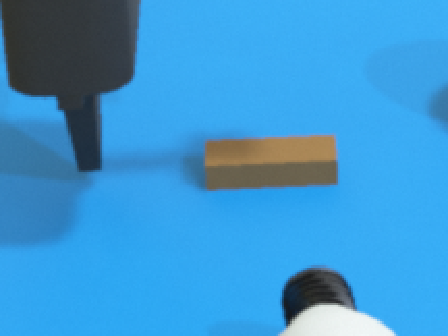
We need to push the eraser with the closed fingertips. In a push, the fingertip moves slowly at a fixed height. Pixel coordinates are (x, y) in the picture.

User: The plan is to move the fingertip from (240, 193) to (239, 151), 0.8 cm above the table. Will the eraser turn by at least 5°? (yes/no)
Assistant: yes
